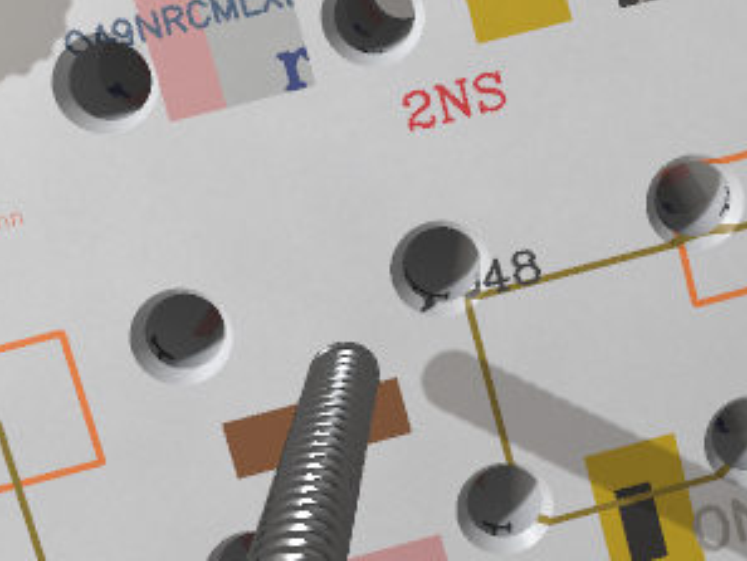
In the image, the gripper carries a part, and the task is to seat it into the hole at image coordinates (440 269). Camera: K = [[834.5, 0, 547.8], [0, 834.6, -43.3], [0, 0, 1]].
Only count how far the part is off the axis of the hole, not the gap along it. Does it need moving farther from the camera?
No.
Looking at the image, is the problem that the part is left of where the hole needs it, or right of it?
It's left of it.
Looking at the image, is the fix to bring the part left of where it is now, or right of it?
The fix is to bring it right.
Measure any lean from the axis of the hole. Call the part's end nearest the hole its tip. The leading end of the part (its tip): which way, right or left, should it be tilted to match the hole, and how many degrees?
Right, 3°
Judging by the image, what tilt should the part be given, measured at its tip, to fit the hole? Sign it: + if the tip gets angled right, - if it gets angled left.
3°
